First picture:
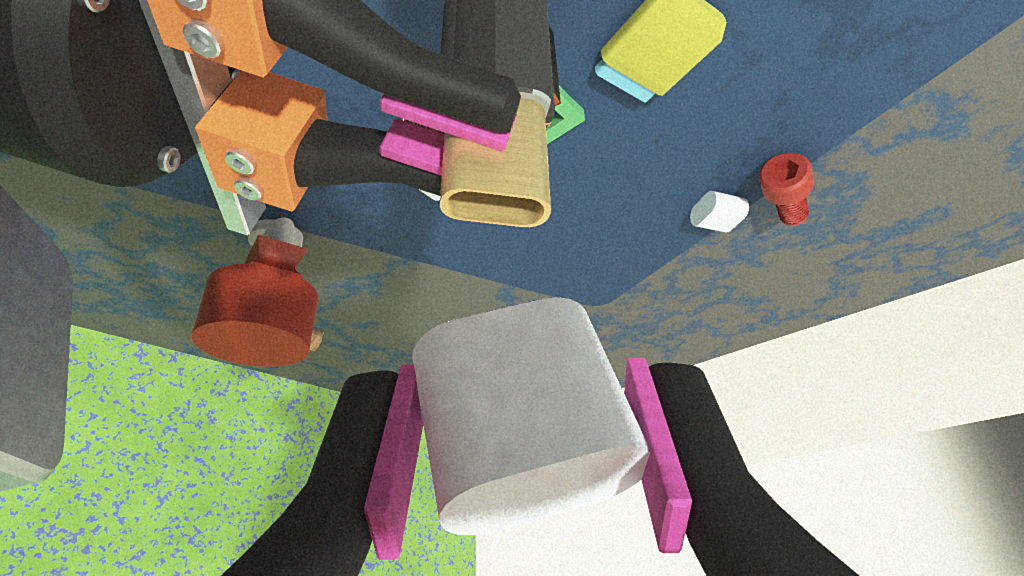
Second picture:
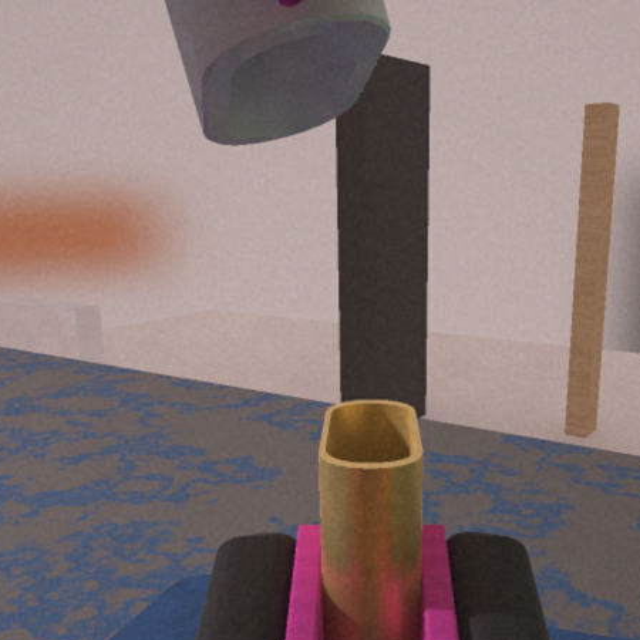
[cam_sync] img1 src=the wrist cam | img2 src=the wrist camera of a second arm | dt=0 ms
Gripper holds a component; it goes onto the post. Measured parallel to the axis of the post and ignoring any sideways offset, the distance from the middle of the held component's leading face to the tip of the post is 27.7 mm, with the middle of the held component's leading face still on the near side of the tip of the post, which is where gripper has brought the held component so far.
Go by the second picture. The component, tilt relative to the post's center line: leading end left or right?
Right
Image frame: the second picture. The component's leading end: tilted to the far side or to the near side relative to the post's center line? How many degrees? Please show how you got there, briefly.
If it were straight, the component would be seen about 95° from end-on
It's seen about 107° from end-on
Its rear end leans 107 - 95 = 12° to the far side, so its leading end points to the near side
So: Near side, 12°
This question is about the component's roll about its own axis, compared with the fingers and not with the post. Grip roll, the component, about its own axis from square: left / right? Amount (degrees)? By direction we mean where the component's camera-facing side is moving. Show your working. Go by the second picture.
Across its leading end, its midline runs from [203, 112] to [373, 74]
Square in the fingers, that would run from [203, 113] to [374, 73]
So it's rolled about 2° right
So: Right, 2°
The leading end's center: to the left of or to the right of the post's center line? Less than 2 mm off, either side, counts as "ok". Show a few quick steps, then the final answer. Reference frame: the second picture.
Leading end at [290, 93], post at [370, 429]
Gap along the axis ≈ 27.7 mm
Pushed straight on, it lands at [300, 431]
Its miss has a component of 69.8 px left
Scale that way ≈ 11.37 px/mm
Offset = 69.8 / 11.37 = 6.1 mm
So: Left
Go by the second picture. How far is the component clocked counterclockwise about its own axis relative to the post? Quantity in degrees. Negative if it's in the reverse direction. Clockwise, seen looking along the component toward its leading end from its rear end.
13
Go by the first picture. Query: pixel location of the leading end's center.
[501, 340]
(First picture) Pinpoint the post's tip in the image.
[495, 208]
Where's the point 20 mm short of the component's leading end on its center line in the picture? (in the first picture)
[543, 475]
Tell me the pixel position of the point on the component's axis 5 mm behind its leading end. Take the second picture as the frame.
[272, 29]
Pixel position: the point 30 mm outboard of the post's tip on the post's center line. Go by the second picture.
[368, 60]
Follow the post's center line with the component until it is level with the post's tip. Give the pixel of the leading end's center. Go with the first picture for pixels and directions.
[500, 185]
